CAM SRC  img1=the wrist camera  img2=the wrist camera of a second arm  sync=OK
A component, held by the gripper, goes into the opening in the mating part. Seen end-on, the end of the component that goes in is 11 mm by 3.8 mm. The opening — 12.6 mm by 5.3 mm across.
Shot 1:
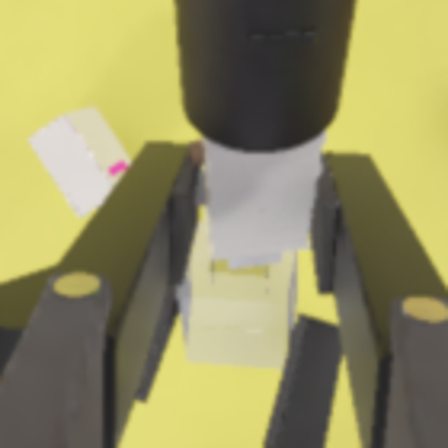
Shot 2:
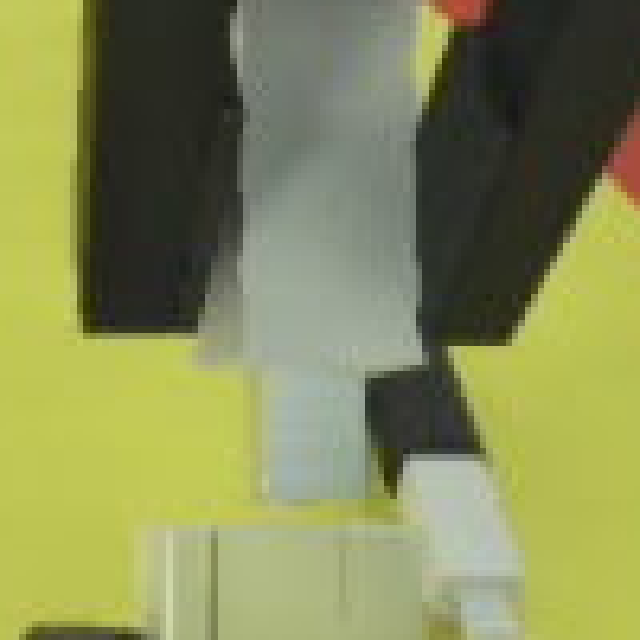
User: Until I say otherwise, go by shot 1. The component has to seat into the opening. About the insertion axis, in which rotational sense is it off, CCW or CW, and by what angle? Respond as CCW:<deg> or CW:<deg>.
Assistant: CCW:11
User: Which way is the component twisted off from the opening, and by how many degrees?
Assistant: Counterclockwise, 11°
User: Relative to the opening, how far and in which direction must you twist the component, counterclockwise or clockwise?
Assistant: Twist it 11° clockwise.
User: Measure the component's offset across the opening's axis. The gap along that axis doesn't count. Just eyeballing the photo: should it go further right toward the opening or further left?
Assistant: It should go further left.
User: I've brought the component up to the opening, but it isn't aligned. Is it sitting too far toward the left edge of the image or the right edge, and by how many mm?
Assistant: The right edge, 3.0 mm
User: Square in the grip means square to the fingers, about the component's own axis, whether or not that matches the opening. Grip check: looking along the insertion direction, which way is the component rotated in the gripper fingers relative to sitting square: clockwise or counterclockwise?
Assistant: Counterclockwise
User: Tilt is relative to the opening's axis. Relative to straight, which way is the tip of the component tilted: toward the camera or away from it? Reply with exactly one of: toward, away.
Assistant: toward
